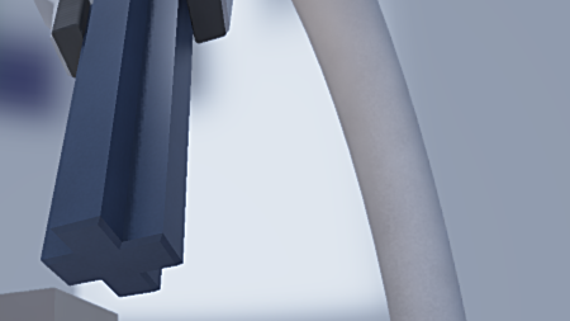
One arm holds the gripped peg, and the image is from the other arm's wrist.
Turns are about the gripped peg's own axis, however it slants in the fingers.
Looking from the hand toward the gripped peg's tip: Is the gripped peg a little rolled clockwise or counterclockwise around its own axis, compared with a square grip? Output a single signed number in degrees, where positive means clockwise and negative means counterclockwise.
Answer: 8

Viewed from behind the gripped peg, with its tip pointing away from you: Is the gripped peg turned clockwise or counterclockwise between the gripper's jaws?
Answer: clockwise
